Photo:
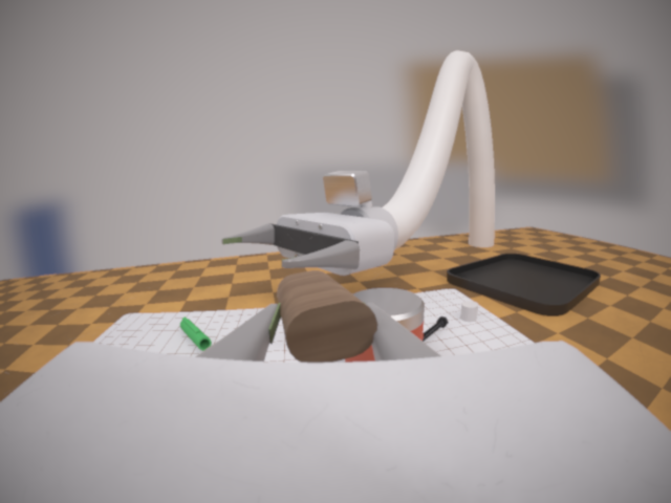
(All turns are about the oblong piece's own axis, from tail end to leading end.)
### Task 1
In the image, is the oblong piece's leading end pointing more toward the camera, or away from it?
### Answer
away
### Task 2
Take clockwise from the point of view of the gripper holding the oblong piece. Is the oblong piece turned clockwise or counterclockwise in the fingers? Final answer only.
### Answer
counterclockwise
